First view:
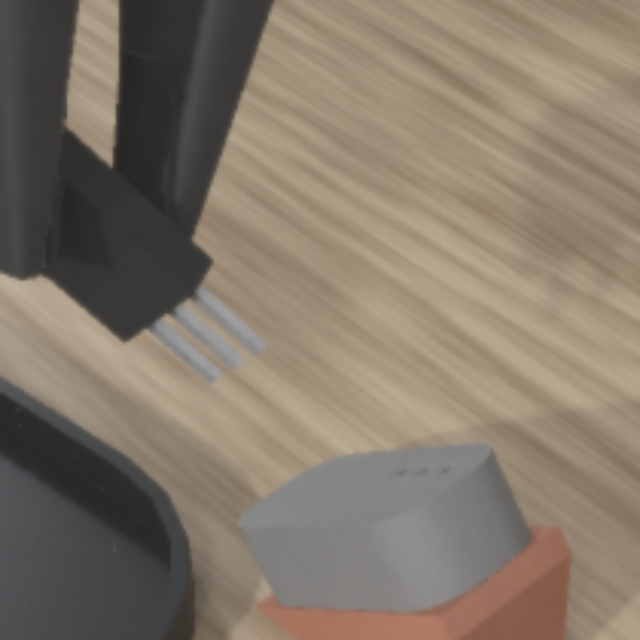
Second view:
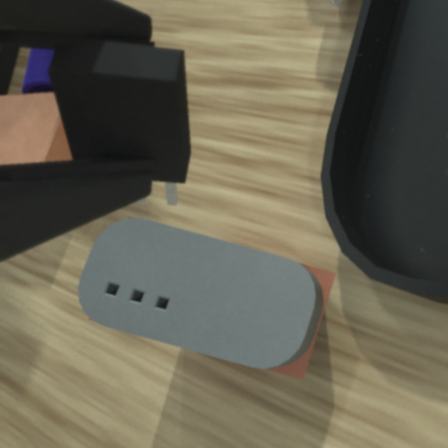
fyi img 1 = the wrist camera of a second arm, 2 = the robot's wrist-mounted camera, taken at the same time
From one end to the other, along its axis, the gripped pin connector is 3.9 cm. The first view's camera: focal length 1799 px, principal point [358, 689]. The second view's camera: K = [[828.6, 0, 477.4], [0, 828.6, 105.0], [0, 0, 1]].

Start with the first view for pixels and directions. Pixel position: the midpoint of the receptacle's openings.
[423, 469]
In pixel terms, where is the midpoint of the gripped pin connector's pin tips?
[238, 364]
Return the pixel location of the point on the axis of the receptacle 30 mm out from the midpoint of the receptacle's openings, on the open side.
[324, 260]
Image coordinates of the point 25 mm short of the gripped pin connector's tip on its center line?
[82, 227]
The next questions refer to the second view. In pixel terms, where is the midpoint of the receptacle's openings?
[137, 296]
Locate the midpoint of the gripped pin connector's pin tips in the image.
[141, 199]
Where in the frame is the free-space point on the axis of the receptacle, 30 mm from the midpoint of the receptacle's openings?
[73, 283]
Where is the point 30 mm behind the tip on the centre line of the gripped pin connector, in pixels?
[124, 96]
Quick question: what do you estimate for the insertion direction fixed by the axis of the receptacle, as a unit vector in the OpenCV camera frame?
[-0.06, 0.29, 0.96]
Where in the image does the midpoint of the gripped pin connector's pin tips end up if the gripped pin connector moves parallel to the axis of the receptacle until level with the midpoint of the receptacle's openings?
[181, 220]
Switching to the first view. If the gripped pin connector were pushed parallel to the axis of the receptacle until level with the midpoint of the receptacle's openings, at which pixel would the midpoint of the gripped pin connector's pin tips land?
[322, 532]
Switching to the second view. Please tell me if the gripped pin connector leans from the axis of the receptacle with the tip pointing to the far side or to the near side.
Far side
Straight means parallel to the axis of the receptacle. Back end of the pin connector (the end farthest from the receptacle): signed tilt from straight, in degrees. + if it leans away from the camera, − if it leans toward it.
-4°
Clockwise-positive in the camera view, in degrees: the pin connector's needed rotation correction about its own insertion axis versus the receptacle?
14°
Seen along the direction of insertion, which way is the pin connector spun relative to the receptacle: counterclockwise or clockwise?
It's spun counterclockwise.
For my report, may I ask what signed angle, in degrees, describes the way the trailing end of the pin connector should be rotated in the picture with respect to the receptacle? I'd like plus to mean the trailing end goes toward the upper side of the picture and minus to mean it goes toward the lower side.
-22°
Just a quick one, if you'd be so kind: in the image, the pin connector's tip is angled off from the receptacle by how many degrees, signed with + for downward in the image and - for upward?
+22°
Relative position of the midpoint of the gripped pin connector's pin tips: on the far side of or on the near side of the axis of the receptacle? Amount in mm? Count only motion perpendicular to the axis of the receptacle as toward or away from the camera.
Near side, 1.9 mm
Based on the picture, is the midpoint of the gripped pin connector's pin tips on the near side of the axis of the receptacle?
Yes
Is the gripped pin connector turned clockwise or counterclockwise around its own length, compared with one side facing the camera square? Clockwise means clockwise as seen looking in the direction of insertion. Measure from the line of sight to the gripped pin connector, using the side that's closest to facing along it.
Clockwise
